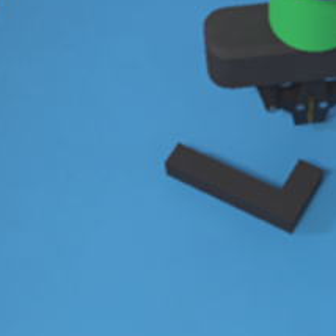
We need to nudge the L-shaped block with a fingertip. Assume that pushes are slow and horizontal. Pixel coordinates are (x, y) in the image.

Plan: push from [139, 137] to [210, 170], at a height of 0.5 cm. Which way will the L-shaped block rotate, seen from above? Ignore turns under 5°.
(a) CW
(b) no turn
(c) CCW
b
